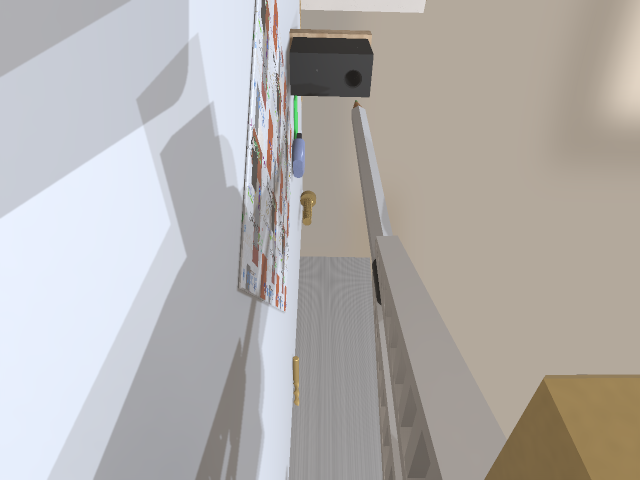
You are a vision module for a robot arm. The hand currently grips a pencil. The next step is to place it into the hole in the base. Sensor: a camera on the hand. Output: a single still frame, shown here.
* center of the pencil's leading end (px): (355, 100)
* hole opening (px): (352, 79)
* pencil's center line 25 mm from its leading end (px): (359, 118)
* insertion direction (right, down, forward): [0.00, -0.62, 0.79]
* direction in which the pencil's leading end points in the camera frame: [0.00, -0.62, 0.79]
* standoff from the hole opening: 0.0243 m
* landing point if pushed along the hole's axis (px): (353, 86)
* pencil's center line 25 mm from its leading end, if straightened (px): (359, 118)
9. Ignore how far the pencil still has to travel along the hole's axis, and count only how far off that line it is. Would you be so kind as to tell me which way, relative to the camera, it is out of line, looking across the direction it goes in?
Away from the camera
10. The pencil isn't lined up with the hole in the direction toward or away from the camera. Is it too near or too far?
Too far
